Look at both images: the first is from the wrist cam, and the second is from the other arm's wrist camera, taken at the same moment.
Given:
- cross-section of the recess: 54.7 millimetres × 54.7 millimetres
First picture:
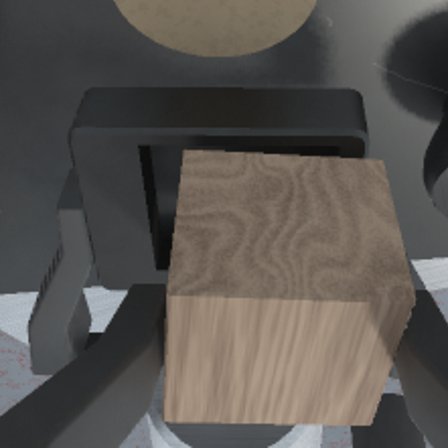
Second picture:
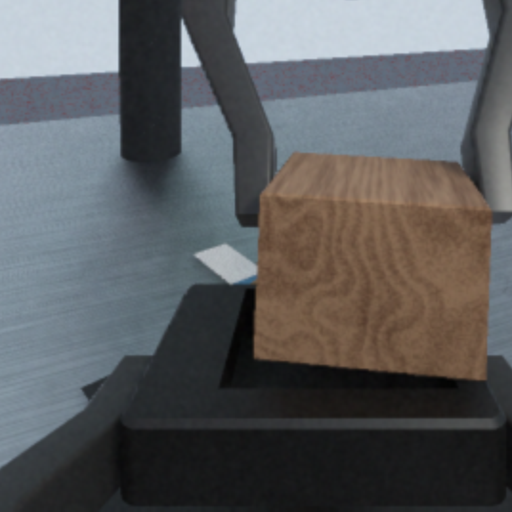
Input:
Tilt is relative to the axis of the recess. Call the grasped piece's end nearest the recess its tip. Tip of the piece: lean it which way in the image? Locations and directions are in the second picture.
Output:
Right

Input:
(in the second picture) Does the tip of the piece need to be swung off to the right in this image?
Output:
Yes.

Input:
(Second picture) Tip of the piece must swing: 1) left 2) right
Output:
2

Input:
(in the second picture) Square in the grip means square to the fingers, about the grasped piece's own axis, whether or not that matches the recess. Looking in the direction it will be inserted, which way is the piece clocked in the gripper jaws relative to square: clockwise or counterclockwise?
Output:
Clockwise

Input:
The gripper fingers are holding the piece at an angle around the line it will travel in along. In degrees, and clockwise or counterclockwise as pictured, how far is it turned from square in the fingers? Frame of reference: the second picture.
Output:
6 degrees, clockwise

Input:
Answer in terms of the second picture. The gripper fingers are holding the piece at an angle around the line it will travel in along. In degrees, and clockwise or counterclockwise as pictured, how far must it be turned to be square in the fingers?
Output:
6 degrees, counterclockwise

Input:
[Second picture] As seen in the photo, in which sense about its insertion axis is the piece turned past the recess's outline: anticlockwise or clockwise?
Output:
clockwise

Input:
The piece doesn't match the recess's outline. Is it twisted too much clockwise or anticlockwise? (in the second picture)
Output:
clockwise

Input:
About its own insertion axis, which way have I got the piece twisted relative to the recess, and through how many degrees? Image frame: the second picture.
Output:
Clockwise, through 6 degrees.

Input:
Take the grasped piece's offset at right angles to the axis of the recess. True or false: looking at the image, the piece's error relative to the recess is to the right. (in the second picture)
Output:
True

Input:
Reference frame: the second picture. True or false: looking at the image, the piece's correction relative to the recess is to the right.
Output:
False

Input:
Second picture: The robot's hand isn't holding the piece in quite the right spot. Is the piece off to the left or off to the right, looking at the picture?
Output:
It's off to the right.

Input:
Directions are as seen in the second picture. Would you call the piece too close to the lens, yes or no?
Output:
No

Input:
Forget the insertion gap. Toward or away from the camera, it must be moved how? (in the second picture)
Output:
Toward the camera
